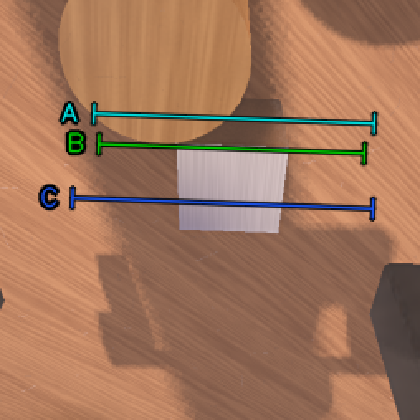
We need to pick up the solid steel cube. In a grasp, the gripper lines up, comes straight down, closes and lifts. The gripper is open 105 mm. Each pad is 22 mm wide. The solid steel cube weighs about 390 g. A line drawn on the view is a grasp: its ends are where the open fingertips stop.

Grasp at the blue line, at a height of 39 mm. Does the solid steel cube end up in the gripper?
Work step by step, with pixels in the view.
Open fingertips: [72, 197] and [372, 208]
Way in: clear.
Between the pads: nothing. They close 3 mm short of it.
Answer: No.
